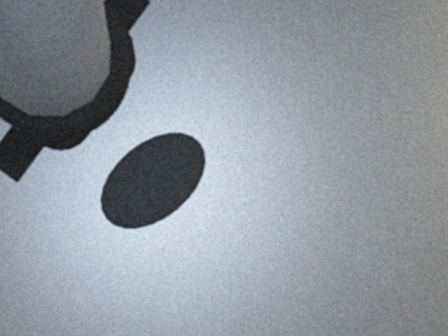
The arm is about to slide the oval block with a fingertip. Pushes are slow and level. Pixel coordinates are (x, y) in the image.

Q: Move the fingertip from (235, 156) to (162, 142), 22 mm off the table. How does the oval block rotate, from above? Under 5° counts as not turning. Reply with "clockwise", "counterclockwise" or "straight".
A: counterclockwise
